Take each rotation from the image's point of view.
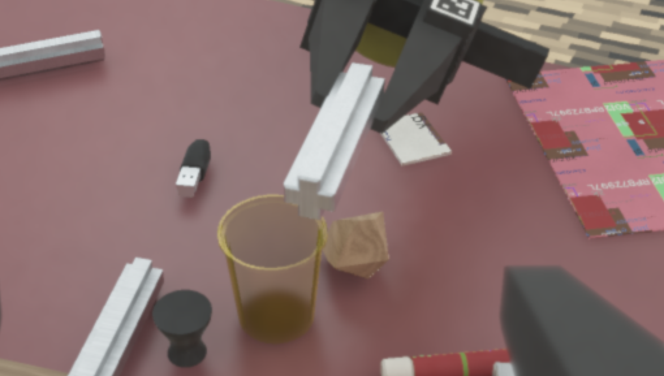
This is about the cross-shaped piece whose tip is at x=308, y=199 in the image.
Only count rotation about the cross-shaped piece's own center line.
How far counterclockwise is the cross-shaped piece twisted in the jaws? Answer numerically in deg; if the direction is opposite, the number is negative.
17
